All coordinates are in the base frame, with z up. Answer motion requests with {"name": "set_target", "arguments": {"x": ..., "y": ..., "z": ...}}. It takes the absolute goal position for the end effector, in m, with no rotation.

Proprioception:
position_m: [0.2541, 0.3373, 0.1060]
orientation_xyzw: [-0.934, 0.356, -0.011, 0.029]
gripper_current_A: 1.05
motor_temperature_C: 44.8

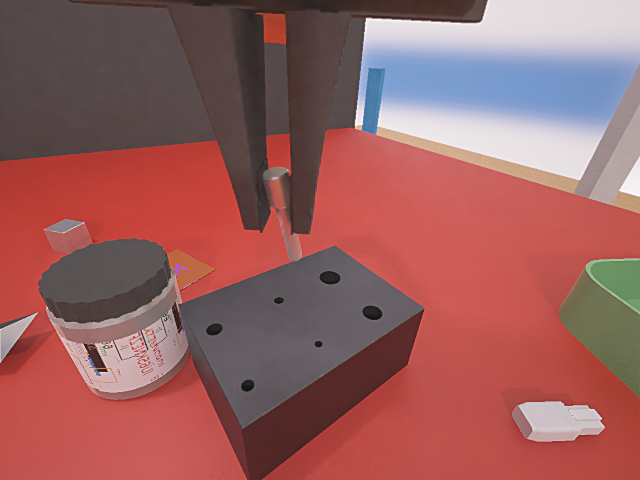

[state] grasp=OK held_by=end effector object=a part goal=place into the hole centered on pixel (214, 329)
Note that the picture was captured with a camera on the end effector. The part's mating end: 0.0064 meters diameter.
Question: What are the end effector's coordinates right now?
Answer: [0.2541, 0.3373, 0.1060]
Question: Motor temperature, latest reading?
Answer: 44.8 C
